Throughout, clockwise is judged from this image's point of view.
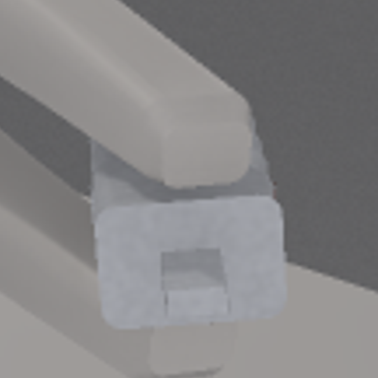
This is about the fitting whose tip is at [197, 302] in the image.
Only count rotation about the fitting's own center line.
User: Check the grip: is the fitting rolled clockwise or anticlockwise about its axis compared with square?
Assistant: Anticlockwise
